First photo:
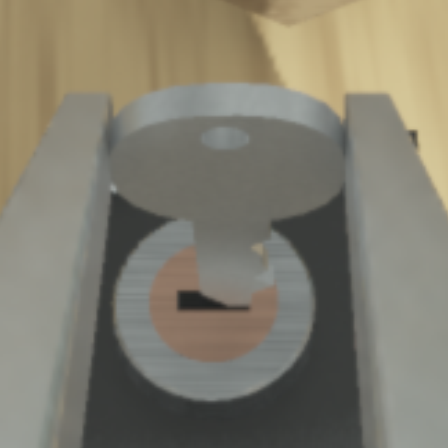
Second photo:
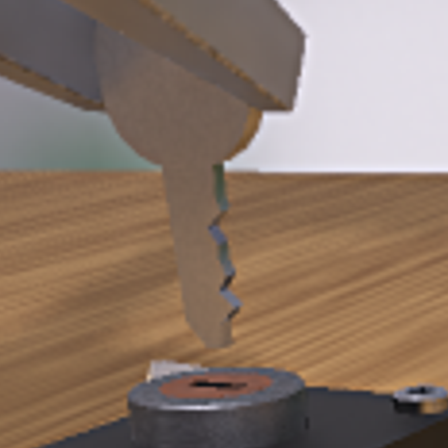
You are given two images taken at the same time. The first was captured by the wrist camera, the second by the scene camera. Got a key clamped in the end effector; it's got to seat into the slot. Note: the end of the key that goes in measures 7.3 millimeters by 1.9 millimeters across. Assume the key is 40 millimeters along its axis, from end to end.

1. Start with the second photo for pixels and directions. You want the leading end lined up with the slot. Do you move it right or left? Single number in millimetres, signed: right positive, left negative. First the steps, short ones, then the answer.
Leading end at (220, 346), slot at (216, 385)
Gap along the axis ≈ 5.1 mm
Pushed straight in, it lands at (224, 390)
Its miss has a component of 7.9 px right
Scale that way ≈ 8.69 px/mm
Offset = 7.9 / 8.69 = 0.9 mm
Answer: -0.9
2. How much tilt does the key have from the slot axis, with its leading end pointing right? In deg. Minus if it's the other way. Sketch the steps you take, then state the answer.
Leading end at (220, 346)
30 mm back along its center line: (179, 73)
If it were straight, that would be at (192, 71)
The difference has a component of 13.7 px left
At about 9.38 px/mm, that's 13.7 / 9.38 = 1.5 mm
Its tail end leans asin(1.5 / 30) = 3° that way, so its leading end points right
Answer: 3
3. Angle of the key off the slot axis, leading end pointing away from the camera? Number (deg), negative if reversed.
2
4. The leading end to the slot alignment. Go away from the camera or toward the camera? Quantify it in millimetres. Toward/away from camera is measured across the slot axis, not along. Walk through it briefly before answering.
The second photo: leading end at (220, 346), slot at (216, 385)
The first photo: leading end at (238, 295), slot at (213, 300)
Let g be the gap along the axis, d the offset away from the second photo's camera, and s the offset to the right in the second photo
s ≈ 0.9 mm
In the second photo it looks 4.4 mm out along the axis: 0.98 g + 0.21 d = 4.4
In the first photo it looks 0.3 mm out along the axis: 0.44 g + 0.75 d + 0.5 s = 0.3
Solving: g = 5.2 mm, d = -3.2 mm
Answer: away, 3.2 mm
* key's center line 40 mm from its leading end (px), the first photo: (223, 101)
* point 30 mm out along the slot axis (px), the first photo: (204, 149)
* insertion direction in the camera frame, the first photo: [0.01, 0.65, 0.76]
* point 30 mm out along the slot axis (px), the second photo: (189, 119)
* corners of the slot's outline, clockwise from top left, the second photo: (184, 385), (196, 381), (247, 385), (236, 389)
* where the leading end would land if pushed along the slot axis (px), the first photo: (239, 318)
